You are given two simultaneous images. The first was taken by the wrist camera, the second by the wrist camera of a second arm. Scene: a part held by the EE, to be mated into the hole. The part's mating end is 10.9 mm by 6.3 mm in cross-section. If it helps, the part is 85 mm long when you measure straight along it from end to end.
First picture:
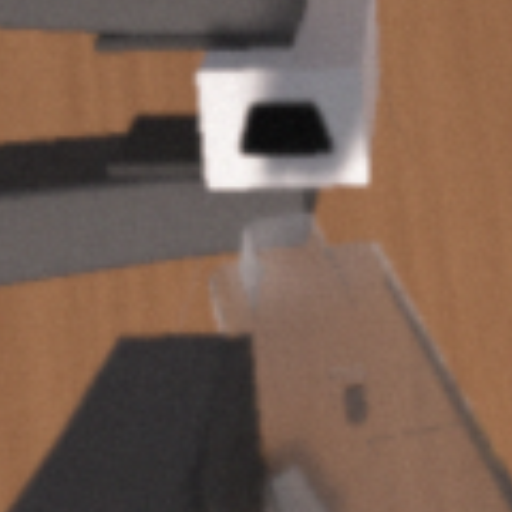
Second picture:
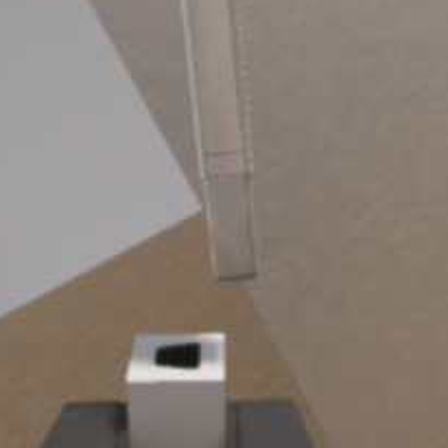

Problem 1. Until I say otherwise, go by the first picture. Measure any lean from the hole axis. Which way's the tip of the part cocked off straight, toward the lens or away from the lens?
Away

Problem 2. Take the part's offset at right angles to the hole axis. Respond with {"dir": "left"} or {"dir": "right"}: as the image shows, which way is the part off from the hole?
{"dir": "right"}

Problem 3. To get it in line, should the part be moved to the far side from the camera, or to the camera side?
To the camera side, 9 mm.

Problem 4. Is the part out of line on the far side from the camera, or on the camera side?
On the far side from the camera, 9 mm.

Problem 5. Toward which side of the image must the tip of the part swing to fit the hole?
Right

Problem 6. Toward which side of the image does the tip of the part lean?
Left

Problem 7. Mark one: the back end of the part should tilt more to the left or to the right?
left
